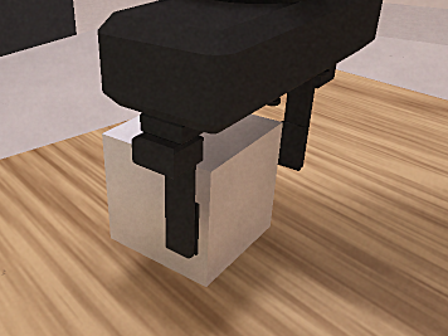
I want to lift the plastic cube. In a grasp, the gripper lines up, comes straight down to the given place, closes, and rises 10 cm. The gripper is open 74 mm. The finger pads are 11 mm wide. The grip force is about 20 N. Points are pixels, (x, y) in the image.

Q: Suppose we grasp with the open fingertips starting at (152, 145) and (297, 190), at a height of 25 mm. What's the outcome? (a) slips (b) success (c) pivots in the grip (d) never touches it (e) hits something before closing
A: b
